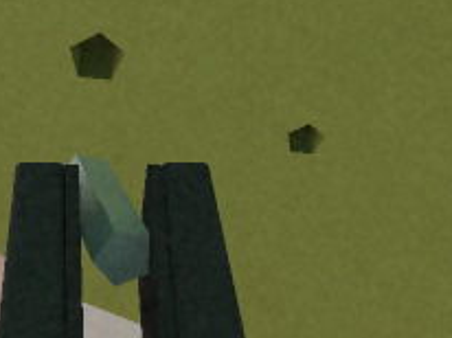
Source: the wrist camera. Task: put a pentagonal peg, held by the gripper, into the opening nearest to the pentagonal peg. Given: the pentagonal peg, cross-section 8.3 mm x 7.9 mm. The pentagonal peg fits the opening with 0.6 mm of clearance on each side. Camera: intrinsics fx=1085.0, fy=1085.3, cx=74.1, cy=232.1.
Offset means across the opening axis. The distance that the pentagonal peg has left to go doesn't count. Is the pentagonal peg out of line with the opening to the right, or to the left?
left

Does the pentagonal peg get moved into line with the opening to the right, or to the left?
right

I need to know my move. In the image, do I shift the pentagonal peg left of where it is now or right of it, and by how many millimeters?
Right of it, 0.7 mm

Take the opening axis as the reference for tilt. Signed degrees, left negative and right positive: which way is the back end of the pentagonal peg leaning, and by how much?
+14°

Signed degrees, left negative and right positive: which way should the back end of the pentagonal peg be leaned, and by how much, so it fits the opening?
-14°

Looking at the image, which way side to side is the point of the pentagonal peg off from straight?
Left

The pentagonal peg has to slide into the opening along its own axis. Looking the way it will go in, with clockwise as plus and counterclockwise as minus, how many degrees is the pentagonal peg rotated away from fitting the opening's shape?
-22°

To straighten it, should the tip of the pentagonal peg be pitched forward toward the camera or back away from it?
The tip should be pitched forward toward the camera.

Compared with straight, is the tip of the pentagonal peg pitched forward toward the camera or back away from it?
The tip is pitched back away from the camera.

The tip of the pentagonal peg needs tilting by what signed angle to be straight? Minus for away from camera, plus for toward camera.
+13°
